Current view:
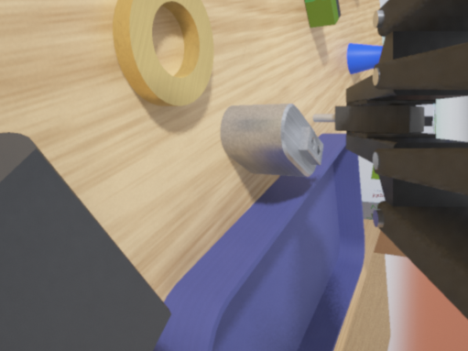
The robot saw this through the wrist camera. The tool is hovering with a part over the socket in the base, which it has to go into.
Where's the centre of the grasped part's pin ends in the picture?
(319, 118)
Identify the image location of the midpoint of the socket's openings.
(316, 146)
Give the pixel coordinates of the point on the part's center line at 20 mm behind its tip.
(368, 118)
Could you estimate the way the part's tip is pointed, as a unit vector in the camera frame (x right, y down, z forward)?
[-0.79, -0.01, 0.62]
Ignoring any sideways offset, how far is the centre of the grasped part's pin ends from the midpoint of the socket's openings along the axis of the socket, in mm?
2.8 mm
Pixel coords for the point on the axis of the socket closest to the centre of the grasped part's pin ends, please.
(323, 146)
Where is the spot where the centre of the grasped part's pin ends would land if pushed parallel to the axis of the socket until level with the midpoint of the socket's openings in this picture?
(312, 118)
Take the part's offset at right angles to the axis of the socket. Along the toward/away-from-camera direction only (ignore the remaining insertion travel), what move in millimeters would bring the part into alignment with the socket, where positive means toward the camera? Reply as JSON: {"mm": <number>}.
{"mm": -4.3}
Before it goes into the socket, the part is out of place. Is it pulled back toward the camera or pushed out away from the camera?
Pulled back
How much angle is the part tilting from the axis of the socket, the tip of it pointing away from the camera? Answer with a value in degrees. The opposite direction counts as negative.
+10
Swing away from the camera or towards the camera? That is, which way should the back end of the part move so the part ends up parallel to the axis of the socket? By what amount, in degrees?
10° away
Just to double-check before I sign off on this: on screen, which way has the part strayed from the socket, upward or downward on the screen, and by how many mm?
Upward, 11.6 mm
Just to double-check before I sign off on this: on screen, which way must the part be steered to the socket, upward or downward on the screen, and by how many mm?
Downward, 11.6 mm
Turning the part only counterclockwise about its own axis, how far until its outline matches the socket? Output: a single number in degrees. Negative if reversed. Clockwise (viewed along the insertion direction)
-26
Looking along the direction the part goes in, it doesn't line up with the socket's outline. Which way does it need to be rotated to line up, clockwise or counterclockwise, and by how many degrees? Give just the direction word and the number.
clockwise 26
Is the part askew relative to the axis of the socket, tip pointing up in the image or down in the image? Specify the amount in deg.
2° up
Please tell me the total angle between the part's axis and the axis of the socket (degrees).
10
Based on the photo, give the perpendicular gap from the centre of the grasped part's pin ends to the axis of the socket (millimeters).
12.4
